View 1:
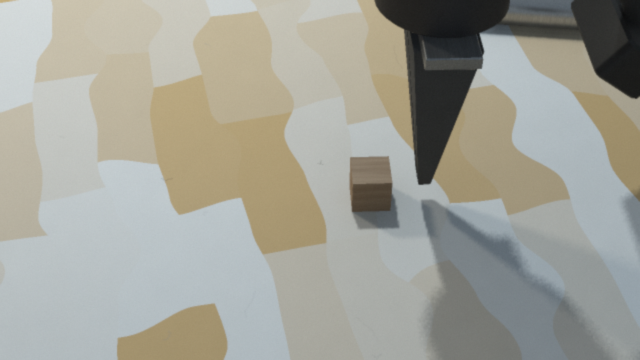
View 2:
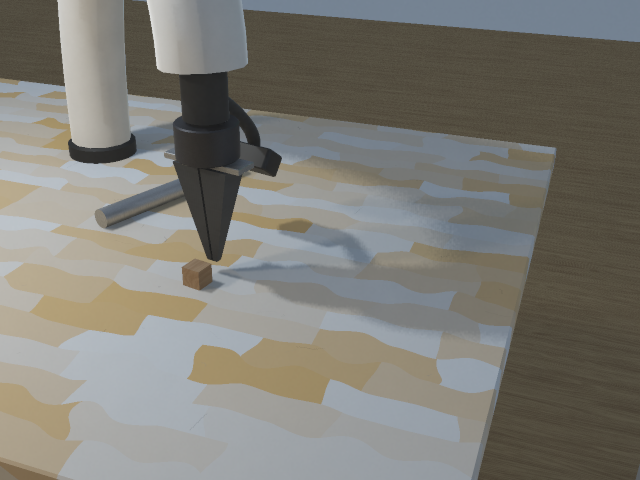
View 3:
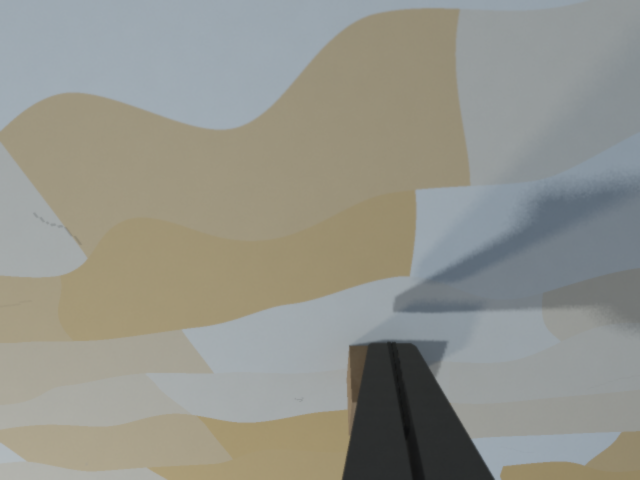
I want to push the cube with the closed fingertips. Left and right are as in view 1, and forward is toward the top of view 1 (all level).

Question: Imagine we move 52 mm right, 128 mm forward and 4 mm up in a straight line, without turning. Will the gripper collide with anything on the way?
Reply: No.
